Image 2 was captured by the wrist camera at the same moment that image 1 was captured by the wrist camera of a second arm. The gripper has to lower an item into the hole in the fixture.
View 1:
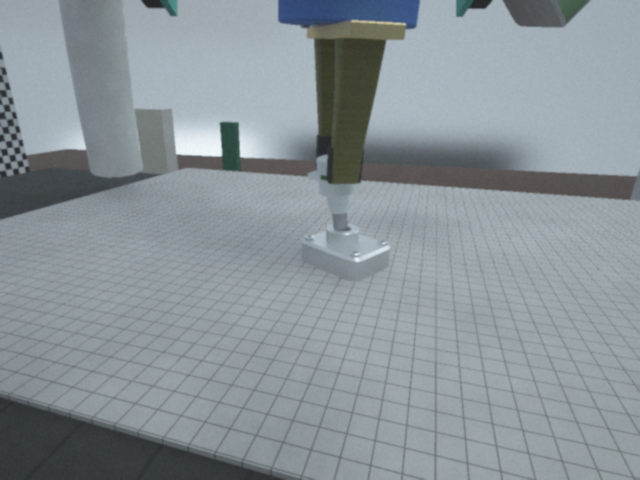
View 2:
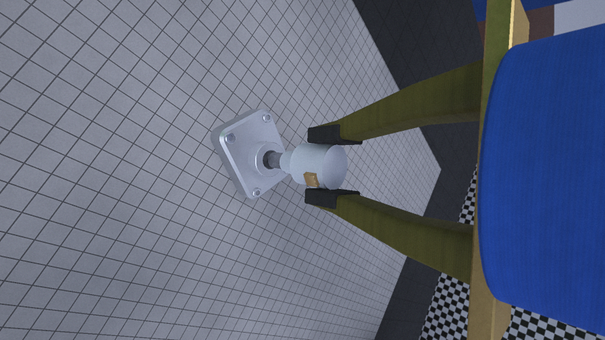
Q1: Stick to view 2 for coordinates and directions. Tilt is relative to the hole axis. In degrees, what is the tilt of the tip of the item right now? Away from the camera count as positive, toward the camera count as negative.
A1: -6.8°
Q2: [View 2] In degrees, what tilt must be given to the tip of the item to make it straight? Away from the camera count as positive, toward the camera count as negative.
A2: +6.8°
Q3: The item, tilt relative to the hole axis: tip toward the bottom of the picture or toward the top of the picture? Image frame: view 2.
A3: down
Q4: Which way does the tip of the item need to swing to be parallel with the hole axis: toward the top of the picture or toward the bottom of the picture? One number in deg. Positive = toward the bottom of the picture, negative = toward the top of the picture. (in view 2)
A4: -3.7
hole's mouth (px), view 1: (342, 228)
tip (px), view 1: (340, 227)
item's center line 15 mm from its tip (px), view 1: (338, 204)
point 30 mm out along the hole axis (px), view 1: (344, 181)
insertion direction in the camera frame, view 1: [-0.02, 0.94, 0.34]
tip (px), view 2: (273, 159)
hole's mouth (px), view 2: (270, 159)
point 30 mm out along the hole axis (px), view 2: (304, 167)
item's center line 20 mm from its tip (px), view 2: (298, 163)
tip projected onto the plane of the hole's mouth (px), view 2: (272, 159)
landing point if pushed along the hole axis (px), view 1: (340, 228)
